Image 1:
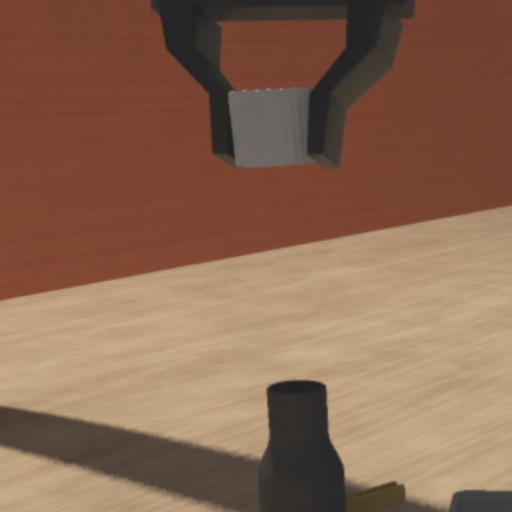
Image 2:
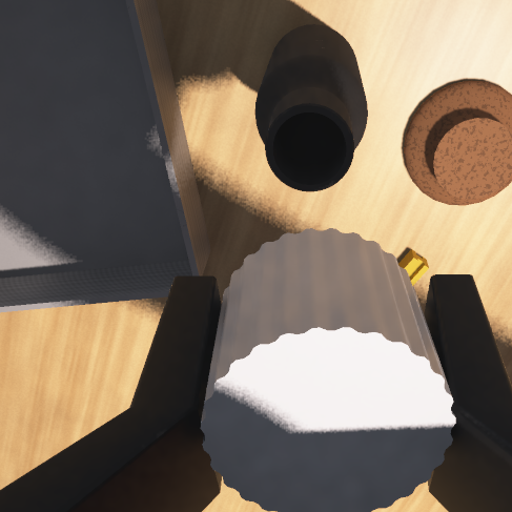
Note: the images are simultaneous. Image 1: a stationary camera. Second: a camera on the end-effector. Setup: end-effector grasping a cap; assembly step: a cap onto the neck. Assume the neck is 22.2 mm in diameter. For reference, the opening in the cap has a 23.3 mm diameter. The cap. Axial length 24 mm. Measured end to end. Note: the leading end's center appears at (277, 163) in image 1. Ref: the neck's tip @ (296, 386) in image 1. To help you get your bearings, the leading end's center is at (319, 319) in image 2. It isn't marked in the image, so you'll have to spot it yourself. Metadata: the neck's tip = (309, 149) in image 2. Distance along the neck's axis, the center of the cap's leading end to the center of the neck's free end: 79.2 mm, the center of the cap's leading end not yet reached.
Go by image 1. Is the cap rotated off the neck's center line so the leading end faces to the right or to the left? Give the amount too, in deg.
2° right

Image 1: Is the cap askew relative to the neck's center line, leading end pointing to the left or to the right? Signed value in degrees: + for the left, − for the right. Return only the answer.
-2

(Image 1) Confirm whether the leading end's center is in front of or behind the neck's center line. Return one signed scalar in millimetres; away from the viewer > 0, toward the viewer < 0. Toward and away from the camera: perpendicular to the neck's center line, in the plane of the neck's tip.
1

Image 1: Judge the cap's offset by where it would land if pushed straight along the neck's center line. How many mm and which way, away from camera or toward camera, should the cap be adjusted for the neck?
1 mm toward the camera.
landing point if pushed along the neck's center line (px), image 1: (289, 386)
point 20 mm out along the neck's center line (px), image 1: (293, 332)

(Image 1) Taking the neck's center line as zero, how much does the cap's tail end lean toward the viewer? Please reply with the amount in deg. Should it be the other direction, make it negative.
-1

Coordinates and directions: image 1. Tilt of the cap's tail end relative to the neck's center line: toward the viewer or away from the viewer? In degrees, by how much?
1° away
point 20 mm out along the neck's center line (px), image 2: (308, 177)
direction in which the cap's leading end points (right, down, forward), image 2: [-0.04, -0.53, 0.84]
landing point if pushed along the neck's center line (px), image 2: (320, 149)
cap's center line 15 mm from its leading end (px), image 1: (272, 118)
